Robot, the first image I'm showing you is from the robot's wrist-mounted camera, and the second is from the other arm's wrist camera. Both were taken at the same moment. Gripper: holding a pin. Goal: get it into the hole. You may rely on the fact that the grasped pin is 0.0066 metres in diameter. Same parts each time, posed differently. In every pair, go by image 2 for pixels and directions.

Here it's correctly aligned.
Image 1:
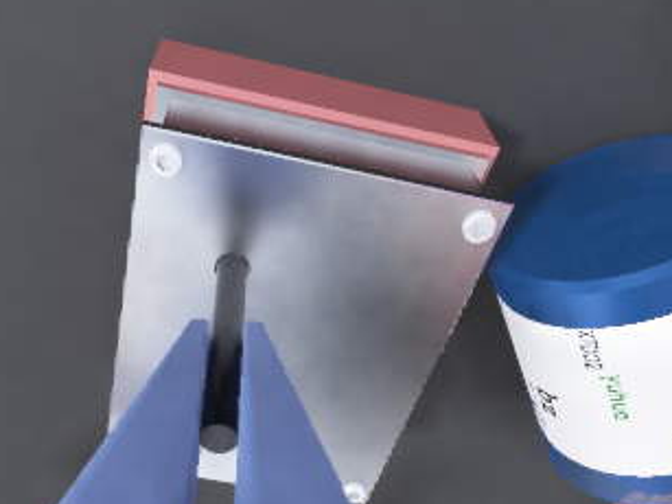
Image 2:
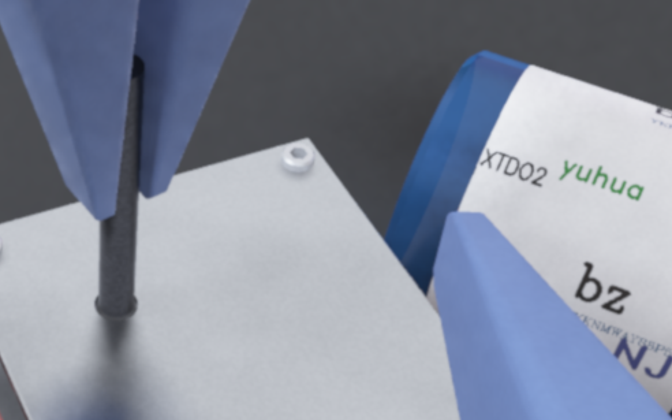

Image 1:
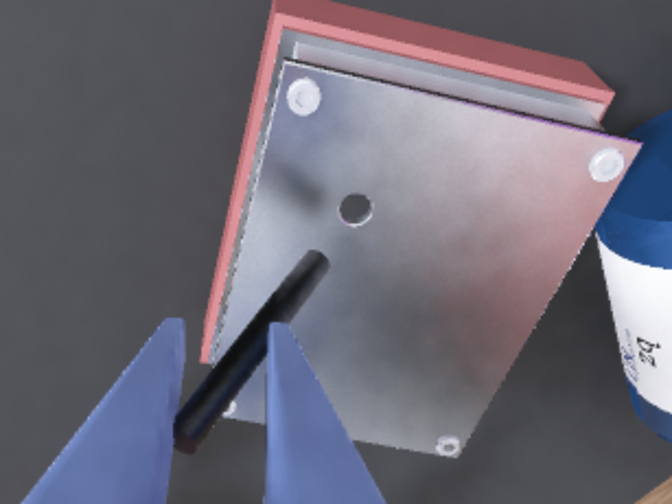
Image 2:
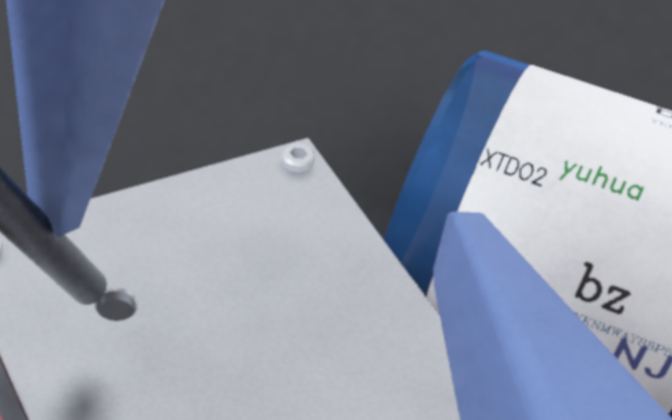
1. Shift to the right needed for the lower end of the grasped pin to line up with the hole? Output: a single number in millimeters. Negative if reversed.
5
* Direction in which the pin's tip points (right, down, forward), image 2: [0.30, 0.25, 0.92]
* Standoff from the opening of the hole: 15 mm

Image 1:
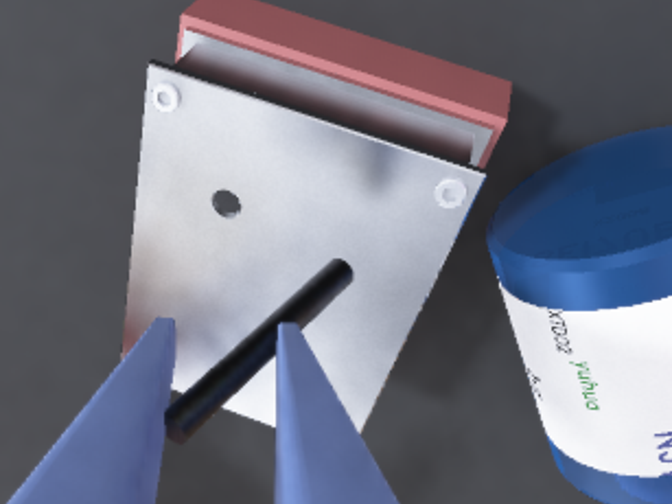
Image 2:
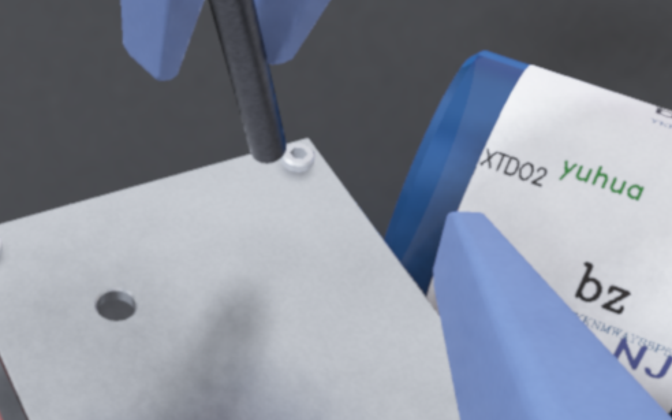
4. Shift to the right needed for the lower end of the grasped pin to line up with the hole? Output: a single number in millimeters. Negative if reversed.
-25
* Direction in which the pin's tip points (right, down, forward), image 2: [0.25, 0.38, 0.89]
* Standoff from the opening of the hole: 21 mm

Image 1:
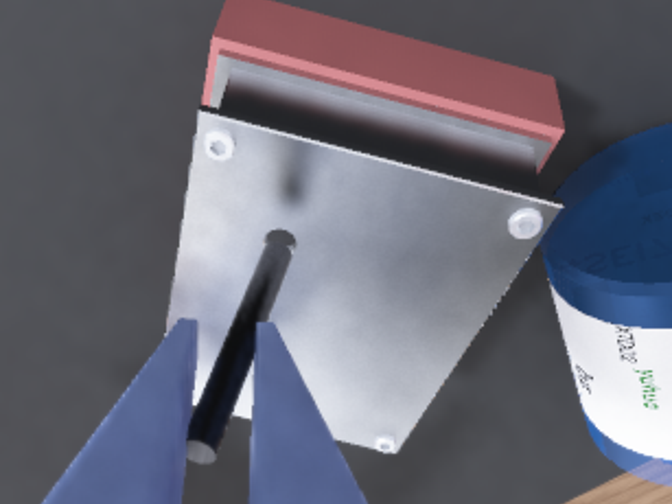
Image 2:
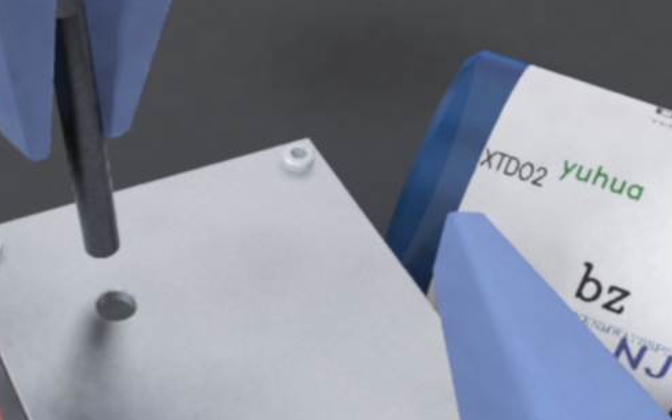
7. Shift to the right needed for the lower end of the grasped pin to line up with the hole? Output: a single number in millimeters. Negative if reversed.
3
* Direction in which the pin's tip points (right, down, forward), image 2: [0.11, 0.57, 0.82]
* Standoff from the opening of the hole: 11 mm

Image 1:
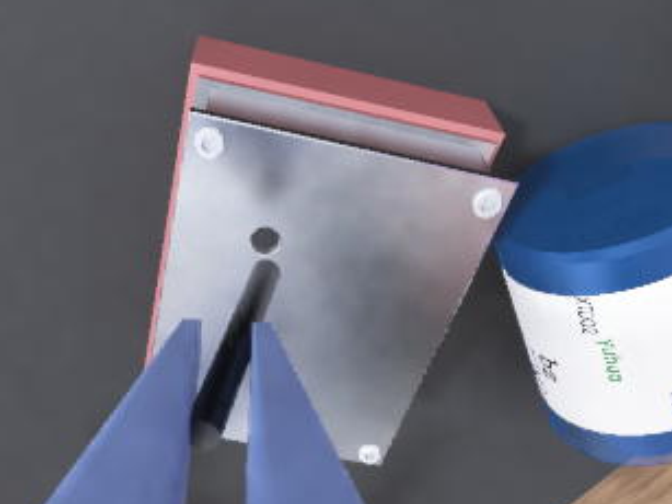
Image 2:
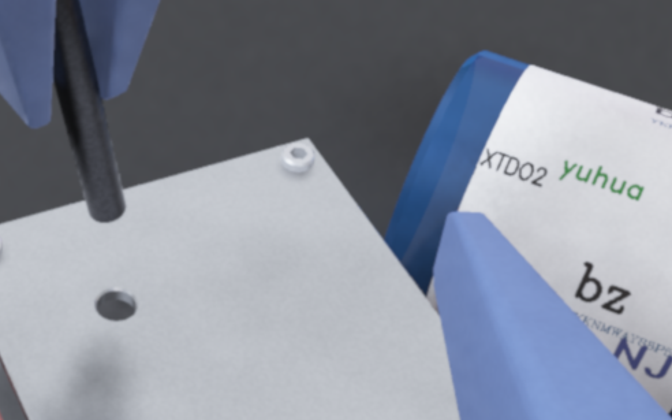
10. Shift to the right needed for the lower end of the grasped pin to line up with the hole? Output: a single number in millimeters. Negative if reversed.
2
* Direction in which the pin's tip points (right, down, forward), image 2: [0.16, 0.54, 0.83]
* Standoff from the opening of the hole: 21 mm
